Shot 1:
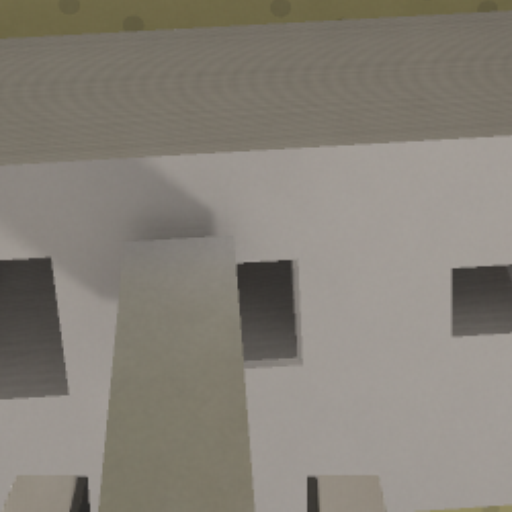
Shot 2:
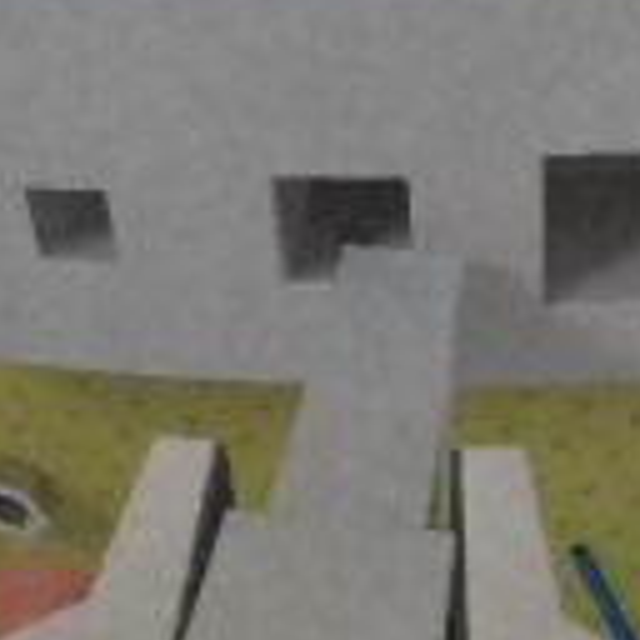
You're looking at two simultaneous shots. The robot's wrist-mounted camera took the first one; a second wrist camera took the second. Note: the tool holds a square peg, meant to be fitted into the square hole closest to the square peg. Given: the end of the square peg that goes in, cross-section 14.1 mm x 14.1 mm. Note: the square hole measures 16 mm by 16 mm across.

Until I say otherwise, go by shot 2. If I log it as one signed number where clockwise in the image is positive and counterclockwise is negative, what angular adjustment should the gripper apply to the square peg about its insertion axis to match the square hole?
-2°
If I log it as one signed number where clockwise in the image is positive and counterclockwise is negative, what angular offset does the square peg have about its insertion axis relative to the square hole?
2°
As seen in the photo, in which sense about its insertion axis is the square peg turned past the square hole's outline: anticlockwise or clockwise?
clockwise
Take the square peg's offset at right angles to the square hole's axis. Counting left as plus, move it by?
8.0 mm
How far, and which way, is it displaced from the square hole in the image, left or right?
8.0 mm right
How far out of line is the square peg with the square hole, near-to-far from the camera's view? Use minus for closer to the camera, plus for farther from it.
+6.2 mm
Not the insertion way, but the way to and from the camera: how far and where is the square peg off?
6.2 mm too far from the camera
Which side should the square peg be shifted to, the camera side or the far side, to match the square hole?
The camera side, 6.2 mm.
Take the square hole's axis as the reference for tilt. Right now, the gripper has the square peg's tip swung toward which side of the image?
Right
